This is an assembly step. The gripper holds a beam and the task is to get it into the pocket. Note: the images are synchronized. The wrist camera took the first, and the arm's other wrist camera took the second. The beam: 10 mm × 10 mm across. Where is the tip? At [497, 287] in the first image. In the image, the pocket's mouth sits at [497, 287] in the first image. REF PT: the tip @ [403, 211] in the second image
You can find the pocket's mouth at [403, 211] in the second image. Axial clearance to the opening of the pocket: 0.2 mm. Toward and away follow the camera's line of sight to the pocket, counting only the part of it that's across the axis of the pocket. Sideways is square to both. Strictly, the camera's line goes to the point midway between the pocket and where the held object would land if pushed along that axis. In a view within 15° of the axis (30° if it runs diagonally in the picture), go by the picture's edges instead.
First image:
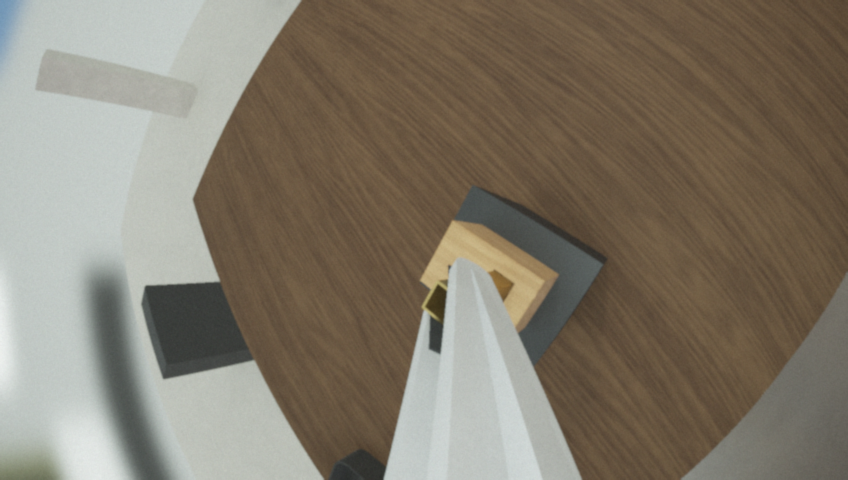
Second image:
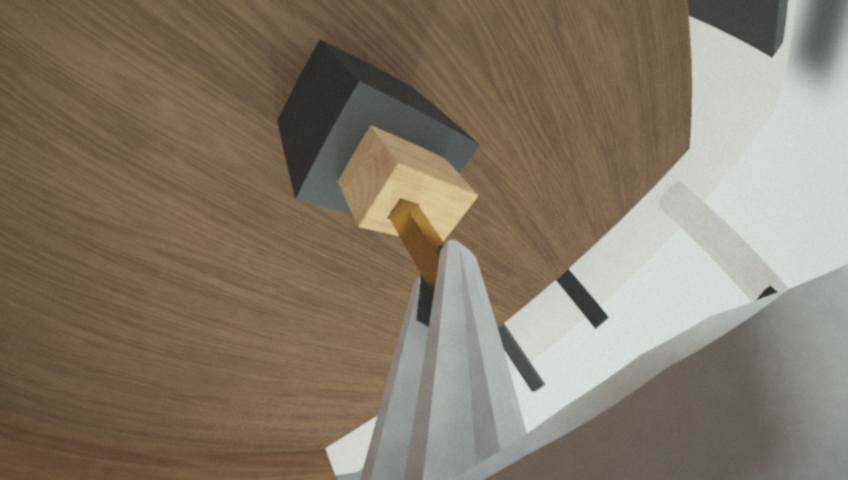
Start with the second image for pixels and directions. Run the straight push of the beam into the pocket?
Yes. It's lined up and straight, so push it straight in.
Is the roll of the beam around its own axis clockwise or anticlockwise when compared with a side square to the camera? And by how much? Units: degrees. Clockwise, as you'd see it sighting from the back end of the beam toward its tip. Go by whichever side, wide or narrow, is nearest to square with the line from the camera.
31.8° anticlockwise
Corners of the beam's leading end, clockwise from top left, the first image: [493, 270], [513, 283], [501, 304], [481, 290]
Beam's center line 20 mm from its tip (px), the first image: [478, 292]
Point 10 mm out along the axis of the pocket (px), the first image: [489, 289]
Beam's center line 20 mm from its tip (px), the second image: [424, 243]
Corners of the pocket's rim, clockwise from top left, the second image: [400, 197], [419, 204], [406, 223], [386, 218]
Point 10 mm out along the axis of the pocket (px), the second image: [413, 226]
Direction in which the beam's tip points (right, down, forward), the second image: [-0.42, -0.66, 0.62]
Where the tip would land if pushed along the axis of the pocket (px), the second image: [403, 211]
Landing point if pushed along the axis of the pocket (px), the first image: [497, 287]
